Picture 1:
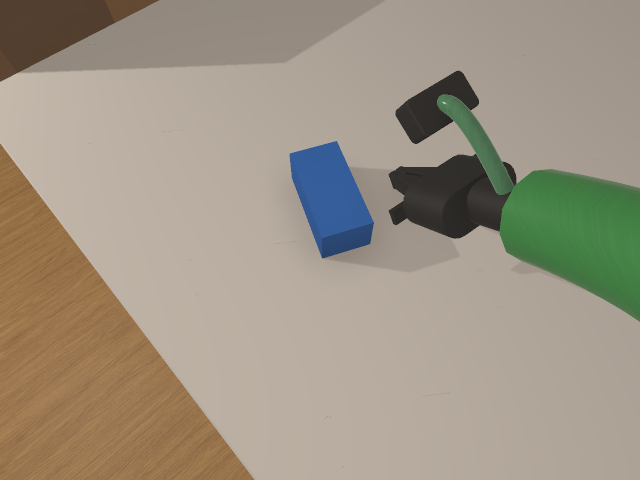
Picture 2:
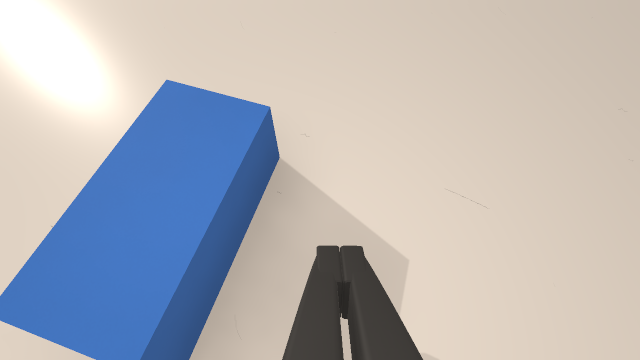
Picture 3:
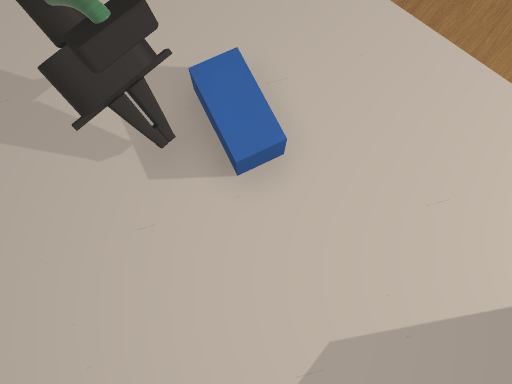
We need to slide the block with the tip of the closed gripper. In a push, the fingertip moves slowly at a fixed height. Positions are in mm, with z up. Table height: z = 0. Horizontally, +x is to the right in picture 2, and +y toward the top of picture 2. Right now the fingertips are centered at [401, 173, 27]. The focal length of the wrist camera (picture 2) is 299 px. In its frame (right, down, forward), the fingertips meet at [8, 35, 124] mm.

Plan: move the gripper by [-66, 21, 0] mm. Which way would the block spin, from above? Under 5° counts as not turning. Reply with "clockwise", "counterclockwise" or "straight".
straight

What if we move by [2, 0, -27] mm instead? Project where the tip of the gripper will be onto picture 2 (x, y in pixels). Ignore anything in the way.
[338, 275]
